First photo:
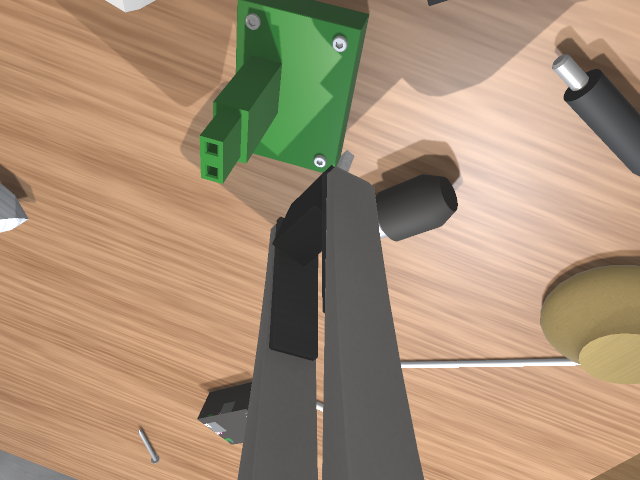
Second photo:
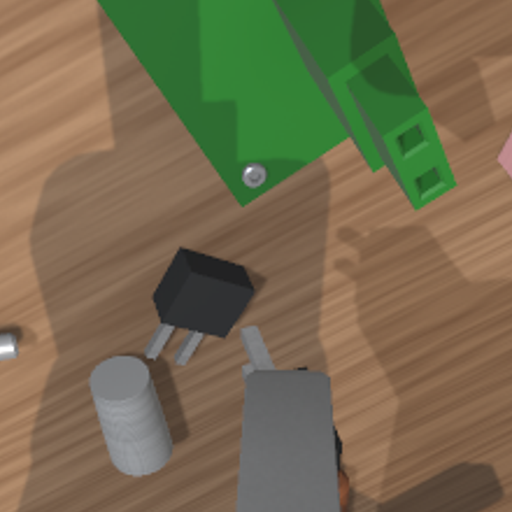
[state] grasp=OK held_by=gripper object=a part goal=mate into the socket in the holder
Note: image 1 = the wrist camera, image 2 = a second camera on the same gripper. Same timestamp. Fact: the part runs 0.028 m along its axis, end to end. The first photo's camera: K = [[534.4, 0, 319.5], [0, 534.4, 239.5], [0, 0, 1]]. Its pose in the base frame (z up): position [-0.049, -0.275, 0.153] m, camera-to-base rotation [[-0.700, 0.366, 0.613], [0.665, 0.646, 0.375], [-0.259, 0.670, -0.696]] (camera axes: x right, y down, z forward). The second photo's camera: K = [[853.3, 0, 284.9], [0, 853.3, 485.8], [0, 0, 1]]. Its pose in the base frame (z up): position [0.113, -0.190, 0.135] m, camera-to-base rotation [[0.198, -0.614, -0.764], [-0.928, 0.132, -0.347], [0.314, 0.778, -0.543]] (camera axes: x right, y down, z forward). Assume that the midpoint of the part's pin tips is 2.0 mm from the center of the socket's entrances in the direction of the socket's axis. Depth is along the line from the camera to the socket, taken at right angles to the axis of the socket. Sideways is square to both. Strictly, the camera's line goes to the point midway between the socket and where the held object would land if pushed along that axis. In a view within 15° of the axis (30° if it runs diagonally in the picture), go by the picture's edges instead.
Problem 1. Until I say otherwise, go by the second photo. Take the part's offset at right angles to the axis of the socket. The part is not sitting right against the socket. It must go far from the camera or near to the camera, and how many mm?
Near to the camera, by 13 mm.
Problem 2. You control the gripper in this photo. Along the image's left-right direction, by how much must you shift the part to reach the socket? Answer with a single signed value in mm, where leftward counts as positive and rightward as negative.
-35 mm
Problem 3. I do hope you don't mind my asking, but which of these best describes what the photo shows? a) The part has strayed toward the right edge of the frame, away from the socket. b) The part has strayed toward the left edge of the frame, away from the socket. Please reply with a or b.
b
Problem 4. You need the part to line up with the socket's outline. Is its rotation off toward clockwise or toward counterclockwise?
It's off toward clockwise.
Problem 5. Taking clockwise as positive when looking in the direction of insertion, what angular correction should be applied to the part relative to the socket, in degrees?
-28.1°
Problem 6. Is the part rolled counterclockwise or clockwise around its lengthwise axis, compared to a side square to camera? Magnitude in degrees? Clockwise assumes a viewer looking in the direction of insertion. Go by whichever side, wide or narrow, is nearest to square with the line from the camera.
clockwise, 15.5°
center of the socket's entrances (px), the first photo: [211, 160]
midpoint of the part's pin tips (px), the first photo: [338, 164]
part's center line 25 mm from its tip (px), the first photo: [311, 230]
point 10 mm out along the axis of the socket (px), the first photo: [196, 182]
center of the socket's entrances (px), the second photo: [421, 162]
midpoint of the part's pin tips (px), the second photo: [249, 351]
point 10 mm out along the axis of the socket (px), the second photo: [452, 206]
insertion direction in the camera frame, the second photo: [-0.31, -0.78, 0.54]
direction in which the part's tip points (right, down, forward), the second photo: [-0.31, -0.78, 0.54]
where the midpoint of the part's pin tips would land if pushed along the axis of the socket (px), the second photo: [245, 342]
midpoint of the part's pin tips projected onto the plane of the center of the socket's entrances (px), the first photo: [340, 160]
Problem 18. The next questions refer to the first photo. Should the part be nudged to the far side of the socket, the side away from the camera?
Yes
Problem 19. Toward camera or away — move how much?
23 mm away from the camera.
